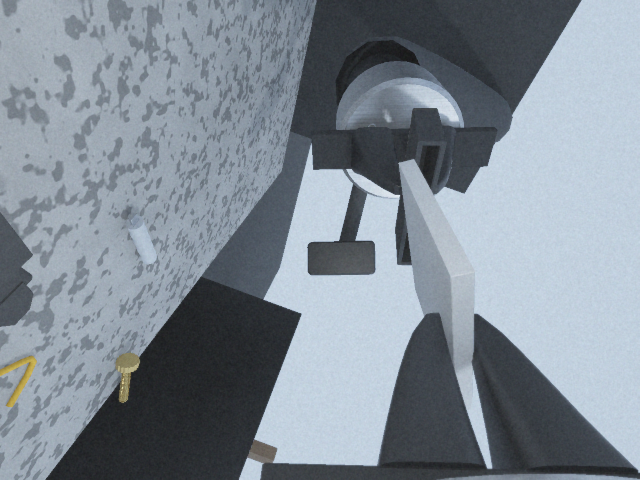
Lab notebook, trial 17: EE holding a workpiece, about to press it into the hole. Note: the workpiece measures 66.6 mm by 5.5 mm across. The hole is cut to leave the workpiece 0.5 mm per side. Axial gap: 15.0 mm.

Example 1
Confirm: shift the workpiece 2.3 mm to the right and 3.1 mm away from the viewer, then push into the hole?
No. Swing the workpiece's rear end 9° to the left and 6° away from the viewer, pivoting on its leading end. Roll it 12° clockwise, as seen from its rear end. Then make that move, and guide it straight in.

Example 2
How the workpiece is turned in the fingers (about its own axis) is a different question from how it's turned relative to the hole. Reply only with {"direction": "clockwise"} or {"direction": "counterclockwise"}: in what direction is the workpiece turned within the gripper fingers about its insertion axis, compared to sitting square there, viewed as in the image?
{"direction": "counterclockwise"}

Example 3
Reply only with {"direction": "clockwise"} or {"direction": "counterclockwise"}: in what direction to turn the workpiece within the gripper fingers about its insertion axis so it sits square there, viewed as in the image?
{"direction": "clockwise"}
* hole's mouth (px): [417, 213]
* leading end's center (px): [414, 233]
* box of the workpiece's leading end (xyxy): [398, 158, 426, 289]
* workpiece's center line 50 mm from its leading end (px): [454, 332]
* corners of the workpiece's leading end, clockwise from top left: [398, 162], [413, 158], [426, 287], [415, 289]
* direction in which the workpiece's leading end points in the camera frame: [-0.05, -0.63, 0.78]
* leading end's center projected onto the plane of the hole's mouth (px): [411, 209]
